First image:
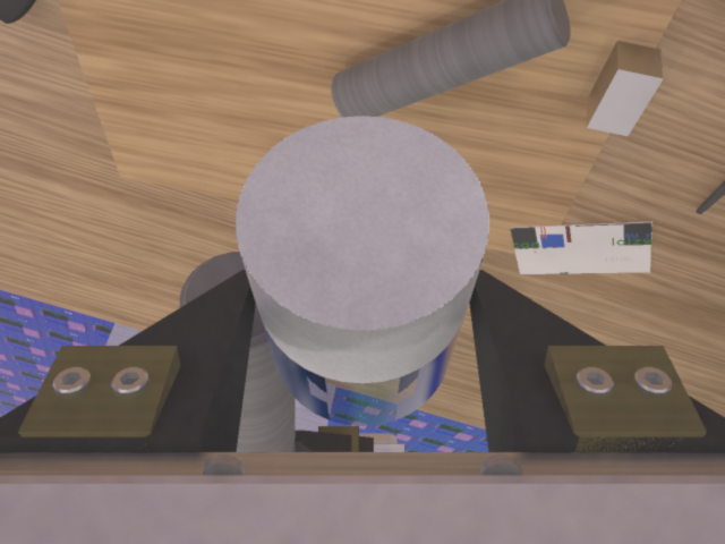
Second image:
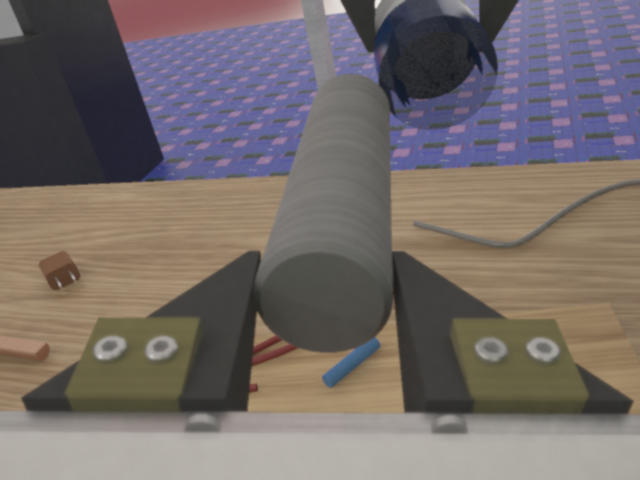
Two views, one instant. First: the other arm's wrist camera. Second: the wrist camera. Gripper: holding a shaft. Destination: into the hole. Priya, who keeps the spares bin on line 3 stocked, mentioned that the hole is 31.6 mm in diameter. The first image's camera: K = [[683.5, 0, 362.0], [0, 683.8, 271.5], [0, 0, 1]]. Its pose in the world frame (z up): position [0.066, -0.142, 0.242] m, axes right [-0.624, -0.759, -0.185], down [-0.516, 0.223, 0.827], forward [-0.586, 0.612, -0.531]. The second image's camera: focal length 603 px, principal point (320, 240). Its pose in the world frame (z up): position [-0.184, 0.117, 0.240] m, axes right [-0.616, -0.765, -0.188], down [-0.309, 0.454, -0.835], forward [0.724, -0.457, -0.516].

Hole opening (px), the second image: (437, 76)
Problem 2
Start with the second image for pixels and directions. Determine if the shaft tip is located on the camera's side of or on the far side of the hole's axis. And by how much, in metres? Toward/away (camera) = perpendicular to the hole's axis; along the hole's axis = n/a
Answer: Far side, 0.0035 m
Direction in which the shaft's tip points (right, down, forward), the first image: [0.08, -0.55, -0.83]
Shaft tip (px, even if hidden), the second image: (350, 111)
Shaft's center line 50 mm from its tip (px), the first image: (248, 379)
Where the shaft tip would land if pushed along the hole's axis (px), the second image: (350, 108)
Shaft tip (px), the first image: (237, 294)
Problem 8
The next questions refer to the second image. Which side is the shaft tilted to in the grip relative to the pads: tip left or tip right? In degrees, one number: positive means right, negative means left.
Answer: 5
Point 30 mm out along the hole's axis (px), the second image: (451, 111)
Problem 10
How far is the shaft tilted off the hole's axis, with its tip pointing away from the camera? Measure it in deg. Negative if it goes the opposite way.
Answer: 6
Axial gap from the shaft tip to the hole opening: 0.0022 m
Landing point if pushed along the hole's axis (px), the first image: (236, 290)
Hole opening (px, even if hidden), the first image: (362, 337)
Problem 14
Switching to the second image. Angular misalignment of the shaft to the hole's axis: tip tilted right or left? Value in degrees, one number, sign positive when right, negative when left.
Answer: 3
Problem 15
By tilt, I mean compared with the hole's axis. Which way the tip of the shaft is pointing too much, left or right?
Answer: It points too much to the right.
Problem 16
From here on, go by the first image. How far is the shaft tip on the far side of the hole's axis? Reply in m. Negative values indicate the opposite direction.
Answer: 0.0187
